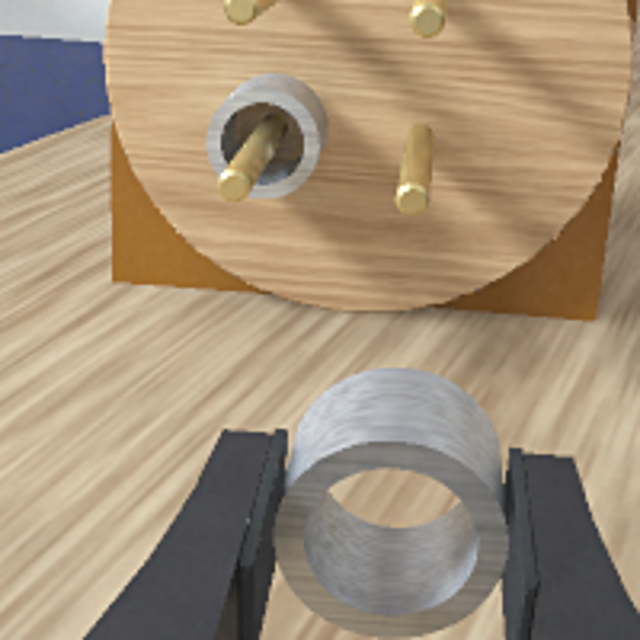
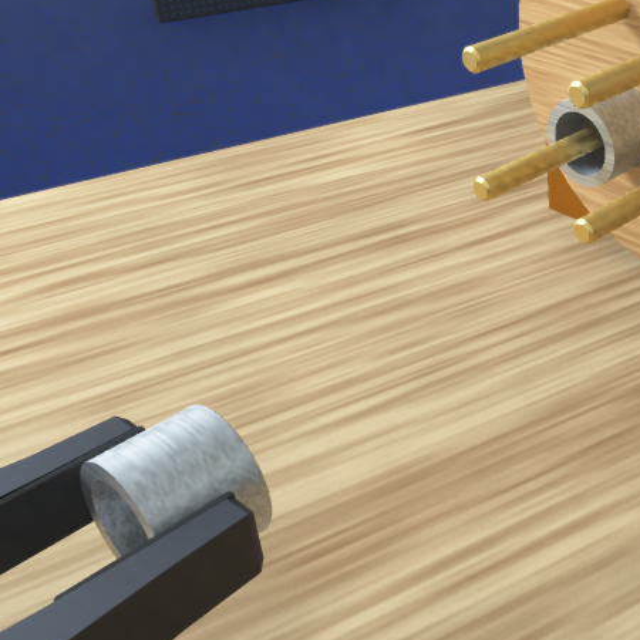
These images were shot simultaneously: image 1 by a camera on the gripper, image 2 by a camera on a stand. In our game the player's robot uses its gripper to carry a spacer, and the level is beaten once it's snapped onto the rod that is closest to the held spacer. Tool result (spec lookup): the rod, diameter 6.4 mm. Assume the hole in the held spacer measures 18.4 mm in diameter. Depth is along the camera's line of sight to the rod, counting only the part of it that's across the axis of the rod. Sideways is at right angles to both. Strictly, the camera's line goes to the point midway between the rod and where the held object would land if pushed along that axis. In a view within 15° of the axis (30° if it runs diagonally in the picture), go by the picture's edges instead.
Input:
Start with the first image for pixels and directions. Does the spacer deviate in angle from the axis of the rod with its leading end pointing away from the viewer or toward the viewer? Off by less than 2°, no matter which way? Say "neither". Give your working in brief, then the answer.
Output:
If it were straight, the spacer would be seen about 29° from end-on
It's seen about 29° from end-on
Its tail end leans 29 - 29 = 0°
Answer: neither
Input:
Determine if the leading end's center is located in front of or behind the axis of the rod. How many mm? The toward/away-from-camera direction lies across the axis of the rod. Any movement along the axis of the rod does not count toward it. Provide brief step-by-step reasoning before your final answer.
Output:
The first image: leading end at (396, 461), rod at (412, 201)
The second image: leading end at (228, 467), rod at (581, 233)
Let g be the gap along the axis, d the offset away from the first image's camera, and s the offset to the right in the first image
s ≈ 2.1 mm
In the first image it looks 30.6 mm out along the axis: 0.28 g + 0.96 d - 0.02 s = 30.6
In the second image it looks 71.6 mm out along the axis: 0.78 g + 0.41 d - 0.47 s = 71.6
Solving: g = 90.1 mm, d = 5.6 mm
Answer: 5.6 mm behind
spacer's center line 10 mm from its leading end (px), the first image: (393, 505)
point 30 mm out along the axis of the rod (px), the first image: (405, 251)
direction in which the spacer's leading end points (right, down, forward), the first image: [-0.01, -0.42, 0.91]
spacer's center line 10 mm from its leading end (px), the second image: (172, 500)
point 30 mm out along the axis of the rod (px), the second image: (482, 287)
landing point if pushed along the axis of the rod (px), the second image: (588, 258)
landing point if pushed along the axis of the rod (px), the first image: (419, 232)
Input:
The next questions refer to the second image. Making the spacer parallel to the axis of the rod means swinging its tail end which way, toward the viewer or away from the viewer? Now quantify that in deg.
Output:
0°
